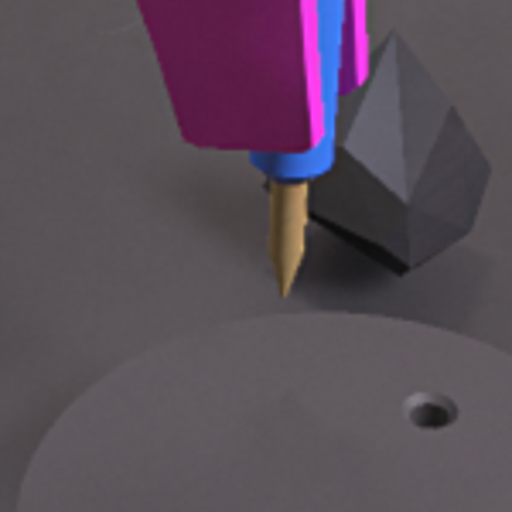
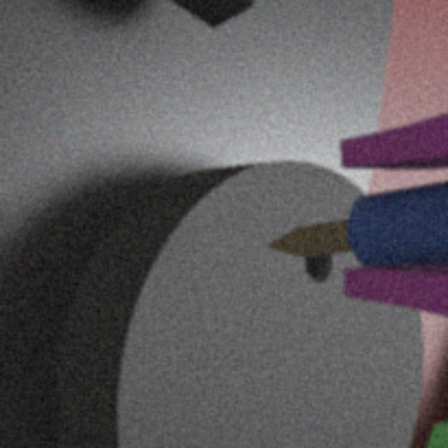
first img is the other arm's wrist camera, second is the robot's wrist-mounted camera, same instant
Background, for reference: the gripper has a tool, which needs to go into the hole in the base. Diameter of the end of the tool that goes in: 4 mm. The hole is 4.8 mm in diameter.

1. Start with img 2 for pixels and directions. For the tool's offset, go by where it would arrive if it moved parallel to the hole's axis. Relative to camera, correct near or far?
Far
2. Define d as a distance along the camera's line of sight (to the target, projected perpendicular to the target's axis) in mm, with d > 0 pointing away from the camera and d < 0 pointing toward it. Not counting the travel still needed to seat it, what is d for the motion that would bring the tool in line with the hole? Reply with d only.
20
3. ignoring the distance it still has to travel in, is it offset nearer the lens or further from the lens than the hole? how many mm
nearer the lens, 20 mm
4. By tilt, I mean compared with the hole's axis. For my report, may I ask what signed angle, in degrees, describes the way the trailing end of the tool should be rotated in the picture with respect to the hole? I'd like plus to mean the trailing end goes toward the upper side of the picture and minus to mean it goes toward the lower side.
-5°
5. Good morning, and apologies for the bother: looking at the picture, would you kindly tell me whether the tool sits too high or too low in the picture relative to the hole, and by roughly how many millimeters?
Too high, by 2 mm
